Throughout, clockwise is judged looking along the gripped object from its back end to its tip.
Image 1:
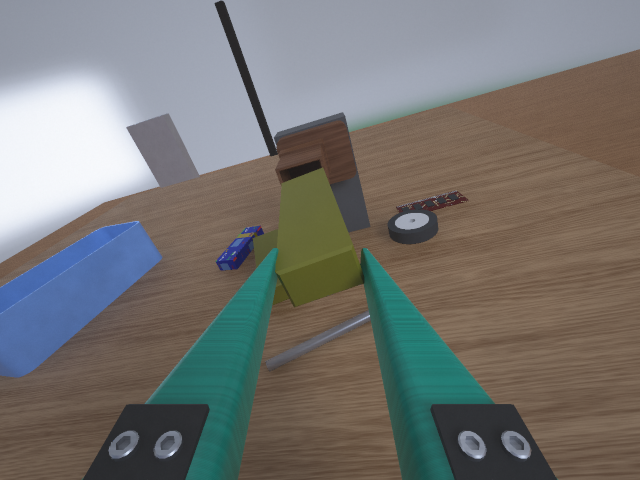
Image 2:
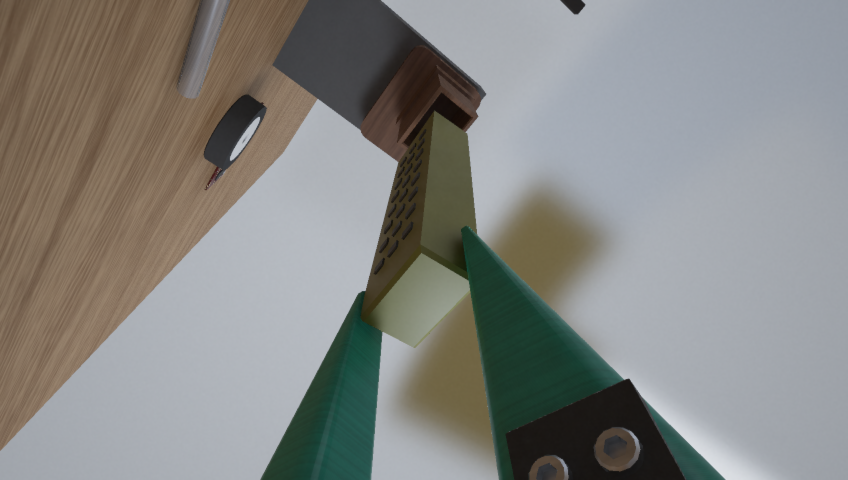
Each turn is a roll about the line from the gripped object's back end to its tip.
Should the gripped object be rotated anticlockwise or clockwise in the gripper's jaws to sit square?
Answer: clockwise
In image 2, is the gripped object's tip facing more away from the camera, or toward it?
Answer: away
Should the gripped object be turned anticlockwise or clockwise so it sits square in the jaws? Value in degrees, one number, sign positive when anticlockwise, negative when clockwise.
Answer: -20
